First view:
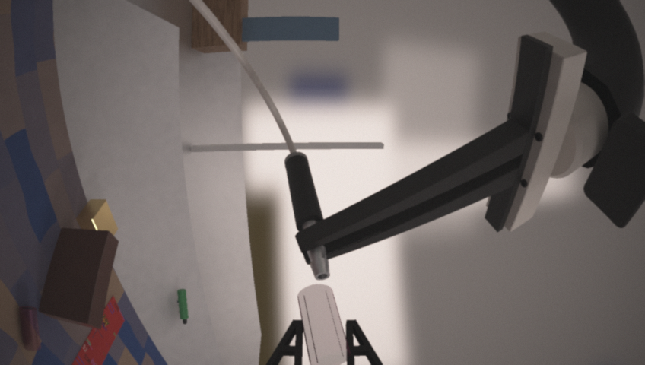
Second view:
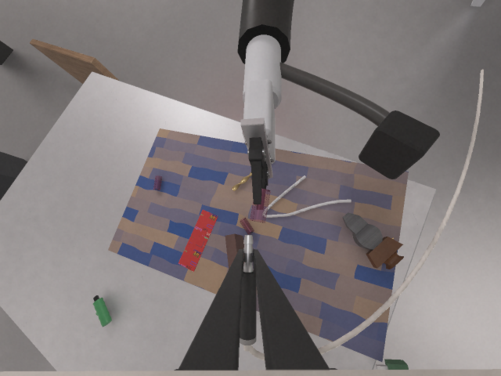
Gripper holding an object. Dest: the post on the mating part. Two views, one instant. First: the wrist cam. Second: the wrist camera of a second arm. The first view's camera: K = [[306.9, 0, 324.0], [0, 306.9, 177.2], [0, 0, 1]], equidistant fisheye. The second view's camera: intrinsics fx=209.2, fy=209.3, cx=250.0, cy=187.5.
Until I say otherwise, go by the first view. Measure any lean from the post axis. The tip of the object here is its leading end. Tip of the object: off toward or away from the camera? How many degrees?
Away, 10°
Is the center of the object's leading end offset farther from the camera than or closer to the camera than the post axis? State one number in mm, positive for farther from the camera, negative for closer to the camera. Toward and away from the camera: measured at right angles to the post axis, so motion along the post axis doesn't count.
-7.0
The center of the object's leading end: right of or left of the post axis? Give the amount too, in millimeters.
Left, 4.4 mm
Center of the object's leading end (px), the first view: (315, 294)
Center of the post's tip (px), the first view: (322, 276)
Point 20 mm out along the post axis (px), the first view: (333, 319)
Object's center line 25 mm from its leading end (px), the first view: (328, 352)
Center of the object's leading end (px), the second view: (257, 221)
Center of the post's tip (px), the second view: (248, 235)
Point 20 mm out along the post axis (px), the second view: (248, 210)
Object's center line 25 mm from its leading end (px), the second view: (262, 192)
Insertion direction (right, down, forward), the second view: [-0.01, 0.99, -0.16]
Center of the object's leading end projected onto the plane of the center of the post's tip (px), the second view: (257, 235)
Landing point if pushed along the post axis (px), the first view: (309, 270)
